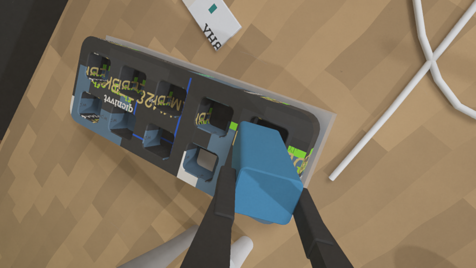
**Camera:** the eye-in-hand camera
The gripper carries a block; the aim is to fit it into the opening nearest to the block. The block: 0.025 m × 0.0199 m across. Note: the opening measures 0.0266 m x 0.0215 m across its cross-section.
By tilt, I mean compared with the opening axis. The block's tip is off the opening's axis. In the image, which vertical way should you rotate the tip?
Down

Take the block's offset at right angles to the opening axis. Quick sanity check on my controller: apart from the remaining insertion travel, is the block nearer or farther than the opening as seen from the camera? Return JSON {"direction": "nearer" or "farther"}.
{"direction": "farther"}

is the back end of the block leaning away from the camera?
no

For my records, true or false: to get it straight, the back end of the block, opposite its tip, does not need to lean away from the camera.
False

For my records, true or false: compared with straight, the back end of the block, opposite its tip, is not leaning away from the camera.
True
